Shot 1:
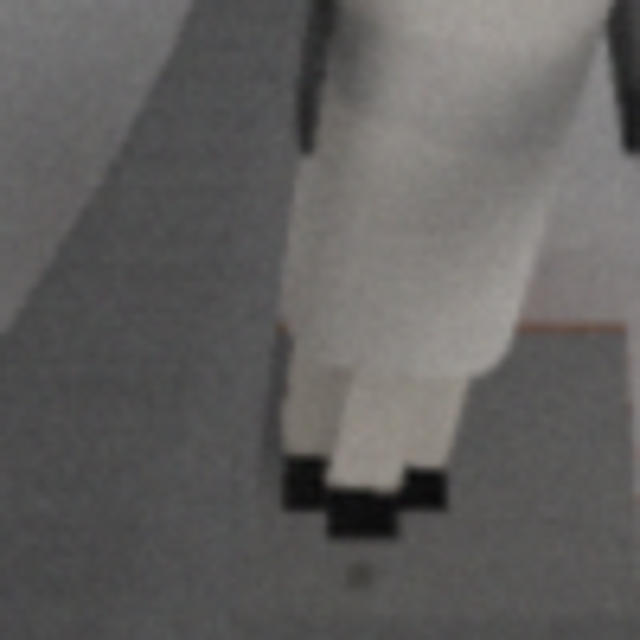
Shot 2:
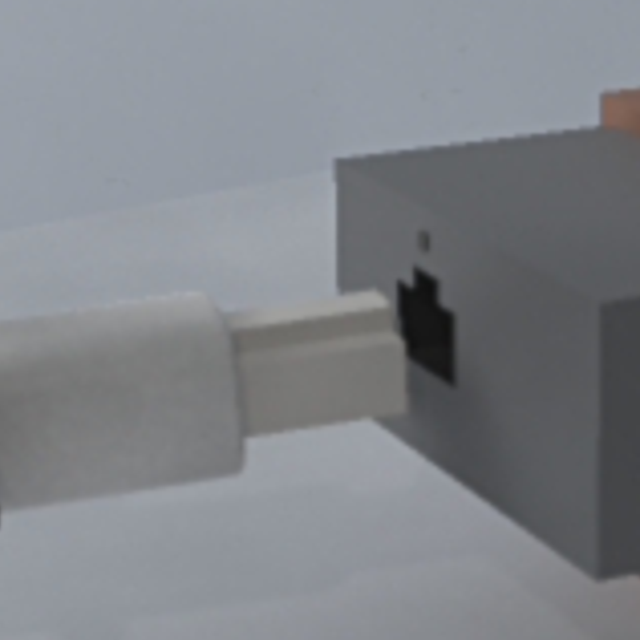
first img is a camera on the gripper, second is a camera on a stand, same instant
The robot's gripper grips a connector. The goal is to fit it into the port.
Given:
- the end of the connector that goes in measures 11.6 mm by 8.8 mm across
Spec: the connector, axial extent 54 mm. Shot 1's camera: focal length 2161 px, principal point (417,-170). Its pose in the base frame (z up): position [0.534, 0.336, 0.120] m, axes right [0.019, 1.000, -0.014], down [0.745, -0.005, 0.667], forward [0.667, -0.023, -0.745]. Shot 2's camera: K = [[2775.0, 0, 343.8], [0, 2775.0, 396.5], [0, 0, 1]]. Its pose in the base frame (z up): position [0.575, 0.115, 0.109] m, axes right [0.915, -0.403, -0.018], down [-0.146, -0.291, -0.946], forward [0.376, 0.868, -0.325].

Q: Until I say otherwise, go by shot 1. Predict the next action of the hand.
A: Swing the connector's rear end 11° left and 3° closer to the camera, pivoting on its leading end. Move the connector 0.16 cm closer to the camera. Then push it straight in.
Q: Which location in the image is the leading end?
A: (364,423)
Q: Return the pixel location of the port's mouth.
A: (365,470)
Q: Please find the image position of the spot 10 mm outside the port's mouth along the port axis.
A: (360,392)
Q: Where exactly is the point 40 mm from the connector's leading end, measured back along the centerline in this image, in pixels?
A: (459,28)
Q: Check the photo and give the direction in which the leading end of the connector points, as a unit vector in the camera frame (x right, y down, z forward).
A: [-0.16, 0.77, 0.61]
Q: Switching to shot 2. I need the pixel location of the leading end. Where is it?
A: (391,356)
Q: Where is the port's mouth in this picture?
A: (426,333)
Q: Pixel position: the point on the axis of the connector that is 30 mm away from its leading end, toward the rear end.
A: (55,407)
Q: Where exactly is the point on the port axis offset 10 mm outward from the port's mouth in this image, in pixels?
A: (322,349)
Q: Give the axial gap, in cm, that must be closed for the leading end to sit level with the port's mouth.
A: 0.35 cm
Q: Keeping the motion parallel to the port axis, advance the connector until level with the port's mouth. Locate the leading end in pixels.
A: (426,350)
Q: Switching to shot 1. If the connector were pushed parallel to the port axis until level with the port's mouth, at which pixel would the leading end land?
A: (365,450)
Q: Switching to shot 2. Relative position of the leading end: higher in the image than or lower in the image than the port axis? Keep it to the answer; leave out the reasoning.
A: Lower
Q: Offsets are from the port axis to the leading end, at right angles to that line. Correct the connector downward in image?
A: No
